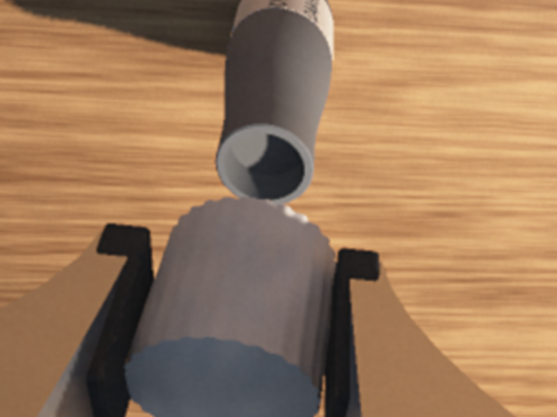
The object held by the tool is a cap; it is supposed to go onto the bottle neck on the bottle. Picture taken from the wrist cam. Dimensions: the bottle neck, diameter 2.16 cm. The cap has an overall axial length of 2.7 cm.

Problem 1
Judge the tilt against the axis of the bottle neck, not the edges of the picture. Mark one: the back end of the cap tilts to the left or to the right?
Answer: left

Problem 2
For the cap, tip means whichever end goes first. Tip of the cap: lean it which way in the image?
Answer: Left

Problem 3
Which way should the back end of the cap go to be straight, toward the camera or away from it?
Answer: Toward the camera, by 6.2°.

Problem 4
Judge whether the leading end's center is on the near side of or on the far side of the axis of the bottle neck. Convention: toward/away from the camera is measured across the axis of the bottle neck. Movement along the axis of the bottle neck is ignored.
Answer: Near side

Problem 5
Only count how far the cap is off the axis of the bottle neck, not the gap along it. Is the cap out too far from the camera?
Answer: No
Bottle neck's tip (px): (264, 168)
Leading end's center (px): (254, 258)
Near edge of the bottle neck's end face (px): (270, 127)
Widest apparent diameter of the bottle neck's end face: 95 px
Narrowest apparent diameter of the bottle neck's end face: 77 px
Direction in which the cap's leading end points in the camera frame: [0.04, -0.76, 0.65]
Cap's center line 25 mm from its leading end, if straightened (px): (237, 375)
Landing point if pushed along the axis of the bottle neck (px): (272, 128)
